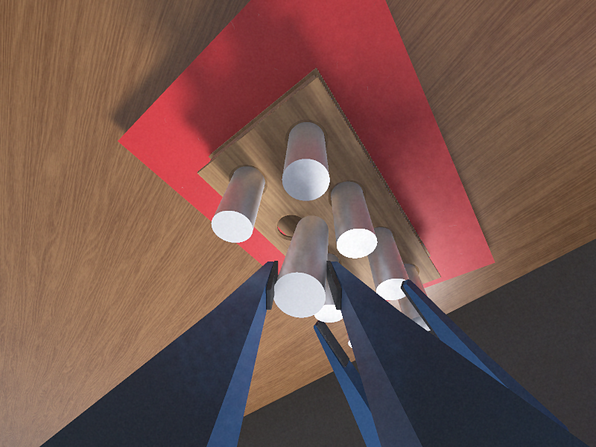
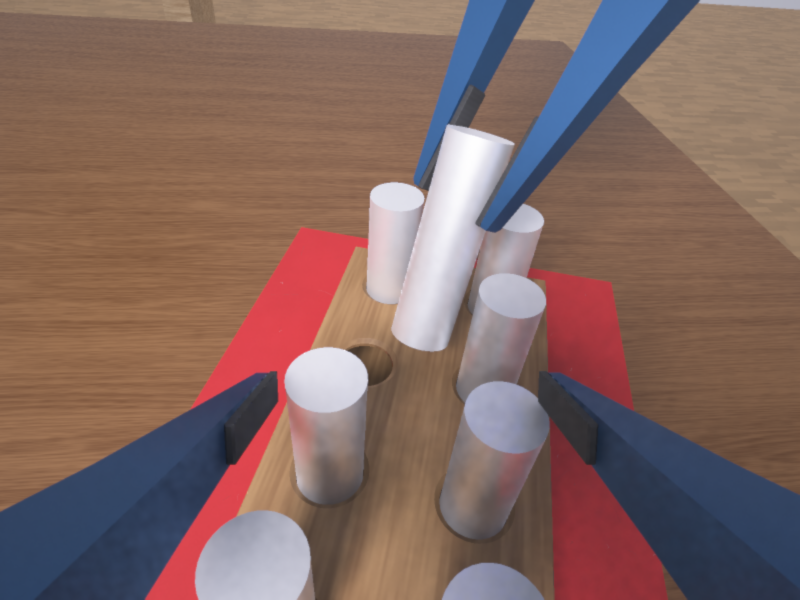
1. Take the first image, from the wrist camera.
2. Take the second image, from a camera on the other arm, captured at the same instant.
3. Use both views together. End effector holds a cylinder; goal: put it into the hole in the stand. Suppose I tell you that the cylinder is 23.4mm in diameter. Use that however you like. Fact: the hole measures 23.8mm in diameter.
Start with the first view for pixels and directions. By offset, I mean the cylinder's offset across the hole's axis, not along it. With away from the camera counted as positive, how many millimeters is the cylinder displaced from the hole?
-14.5 mm
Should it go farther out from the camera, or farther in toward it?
Farther out from the camera, 14.5 mm.
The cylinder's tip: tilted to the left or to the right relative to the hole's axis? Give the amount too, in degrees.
6° right
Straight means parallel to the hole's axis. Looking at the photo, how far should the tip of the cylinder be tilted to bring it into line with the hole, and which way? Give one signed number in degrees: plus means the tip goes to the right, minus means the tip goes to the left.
-6°
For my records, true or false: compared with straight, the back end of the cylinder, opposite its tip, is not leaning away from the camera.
True
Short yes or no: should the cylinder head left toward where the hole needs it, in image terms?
Yes
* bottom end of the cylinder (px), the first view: (312, 231)
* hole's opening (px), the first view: (291, 227)
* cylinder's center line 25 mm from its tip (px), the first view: (309, 245)
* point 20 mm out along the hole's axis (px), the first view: (290, 244)
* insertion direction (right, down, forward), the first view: [0.03, -0.62, 0.78]
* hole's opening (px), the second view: (365, 361)
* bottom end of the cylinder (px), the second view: (420, 334)
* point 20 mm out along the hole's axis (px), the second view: (366, 328)
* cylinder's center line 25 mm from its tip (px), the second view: (437, 278)
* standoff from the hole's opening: 20.5 mm
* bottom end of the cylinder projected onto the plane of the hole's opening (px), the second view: (415, 368)
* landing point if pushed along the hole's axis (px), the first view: (311, 214)
